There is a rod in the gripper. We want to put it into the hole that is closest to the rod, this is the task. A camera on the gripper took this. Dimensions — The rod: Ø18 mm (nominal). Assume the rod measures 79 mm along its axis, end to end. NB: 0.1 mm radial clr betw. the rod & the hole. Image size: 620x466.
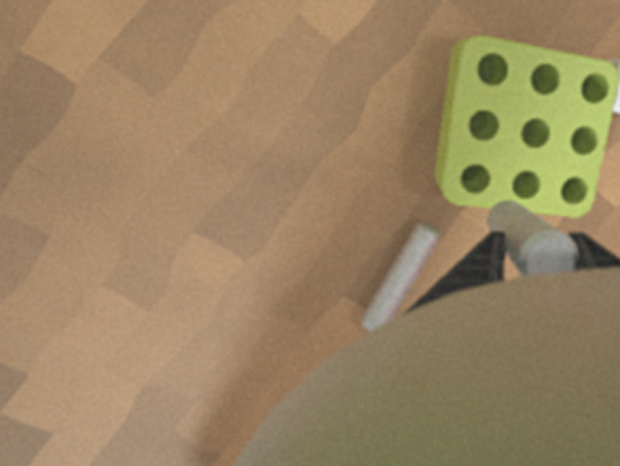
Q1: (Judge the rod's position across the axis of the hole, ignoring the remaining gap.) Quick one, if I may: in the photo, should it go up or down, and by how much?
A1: Down, 1.9 mm
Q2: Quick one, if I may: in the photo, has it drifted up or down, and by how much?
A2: Up, 1.9 mm
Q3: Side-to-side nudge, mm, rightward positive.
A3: 2.5 mm
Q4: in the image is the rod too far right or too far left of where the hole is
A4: too far left
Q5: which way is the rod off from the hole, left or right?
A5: left
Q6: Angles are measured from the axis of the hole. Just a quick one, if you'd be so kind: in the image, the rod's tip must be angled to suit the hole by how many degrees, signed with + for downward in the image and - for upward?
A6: -8°
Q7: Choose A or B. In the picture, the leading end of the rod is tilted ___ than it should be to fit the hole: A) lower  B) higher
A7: A
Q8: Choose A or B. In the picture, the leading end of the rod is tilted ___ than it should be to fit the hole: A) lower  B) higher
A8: A
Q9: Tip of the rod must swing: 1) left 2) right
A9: 1
